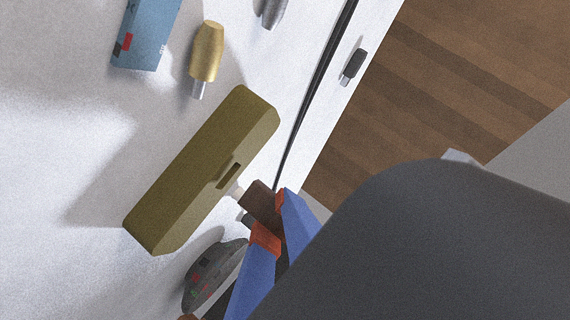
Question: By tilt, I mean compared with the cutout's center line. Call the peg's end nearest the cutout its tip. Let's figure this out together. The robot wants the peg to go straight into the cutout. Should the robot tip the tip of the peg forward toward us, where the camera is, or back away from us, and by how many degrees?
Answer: Back away from us, 3.8 degrees.
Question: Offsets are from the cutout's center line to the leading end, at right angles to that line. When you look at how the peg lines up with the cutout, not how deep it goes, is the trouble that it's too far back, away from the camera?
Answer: Yes
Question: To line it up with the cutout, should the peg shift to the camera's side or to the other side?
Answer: the camera's side
